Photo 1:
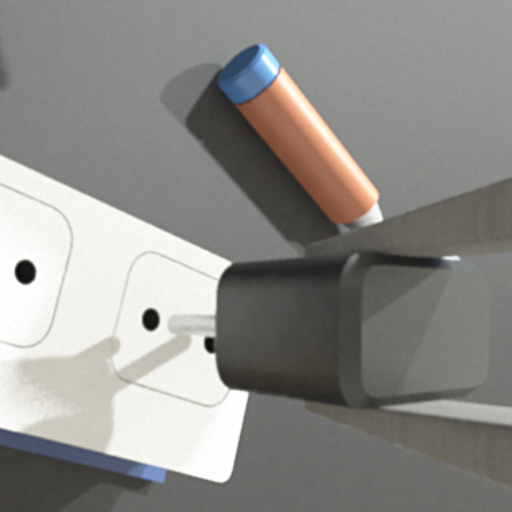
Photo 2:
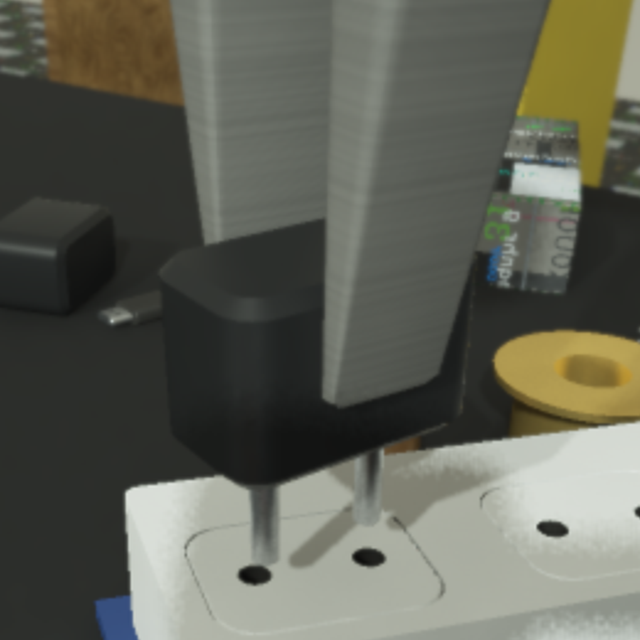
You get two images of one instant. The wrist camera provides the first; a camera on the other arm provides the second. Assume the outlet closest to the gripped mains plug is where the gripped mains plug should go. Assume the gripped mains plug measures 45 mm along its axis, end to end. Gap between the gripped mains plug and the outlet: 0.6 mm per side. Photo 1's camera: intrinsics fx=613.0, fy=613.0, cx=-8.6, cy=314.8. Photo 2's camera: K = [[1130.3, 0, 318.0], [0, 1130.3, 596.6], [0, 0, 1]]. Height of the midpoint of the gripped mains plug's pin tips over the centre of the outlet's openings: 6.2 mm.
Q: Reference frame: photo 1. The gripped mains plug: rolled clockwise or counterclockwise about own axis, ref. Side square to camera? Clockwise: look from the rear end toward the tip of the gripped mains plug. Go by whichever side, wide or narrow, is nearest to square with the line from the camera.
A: counterclockwise
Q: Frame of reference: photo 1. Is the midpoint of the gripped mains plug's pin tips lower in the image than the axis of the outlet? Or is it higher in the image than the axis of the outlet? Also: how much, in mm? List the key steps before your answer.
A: Tip at (205, 323), outlet at (182, 331)
Gap along the axis ≈ 6.2 mm
Pushed straight in, it lands at (184, 323)
Its miss has a component of 8.0 px up in the image
Scale that way ≈ 4.37 px/mm
Offset = 8.0 / 4.37 = 1.8 mm
Answer: 1.8 mm higher
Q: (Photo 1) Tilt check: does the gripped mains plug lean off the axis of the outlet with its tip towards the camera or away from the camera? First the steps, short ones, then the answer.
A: Tip at (205, 323)
30 mm back along its center line: (336, 327)
If it were straight, that would be at (332, 326)
The difference has a component of 4.1 px away from the camera
At about 3.72 px/mm, that's 4.1 / 3.72 = 1.1 mm
Its rear end leans asin(1.1 / 30) = 2° that way, so its tip points towards the camera
Answer: towards
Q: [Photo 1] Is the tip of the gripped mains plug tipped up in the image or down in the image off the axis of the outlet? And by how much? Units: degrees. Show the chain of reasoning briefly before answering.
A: Tip at (205, 323)
30 mm back along its center line: (336, 327)
If it were straight, that would be at (332, 326)
The difference has a component of 1.3 px down in the image
At about 5.67 px/mm, that's 1.3 / 5.67 = 0.2 mm
Its rear end leans asin(0.2 / 30) = 0° that way
Answer: 0°
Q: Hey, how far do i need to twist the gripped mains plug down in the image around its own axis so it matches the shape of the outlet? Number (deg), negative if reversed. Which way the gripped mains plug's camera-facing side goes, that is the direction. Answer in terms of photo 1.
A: -17
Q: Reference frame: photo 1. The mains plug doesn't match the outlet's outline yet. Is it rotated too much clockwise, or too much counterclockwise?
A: It's rotated too much counterclockwise.
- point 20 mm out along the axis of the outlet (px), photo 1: (254, 333)
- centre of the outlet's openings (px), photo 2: (312, 566)
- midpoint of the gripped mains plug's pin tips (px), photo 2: (317, 539)
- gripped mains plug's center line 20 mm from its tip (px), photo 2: (318, 423)
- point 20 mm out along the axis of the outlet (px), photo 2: (318, 454)
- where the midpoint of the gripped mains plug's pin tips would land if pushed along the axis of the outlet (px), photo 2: (315, 573)
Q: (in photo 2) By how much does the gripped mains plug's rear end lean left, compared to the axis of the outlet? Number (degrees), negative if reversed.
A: +2
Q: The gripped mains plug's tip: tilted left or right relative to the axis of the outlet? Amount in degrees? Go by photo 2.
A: 2° right
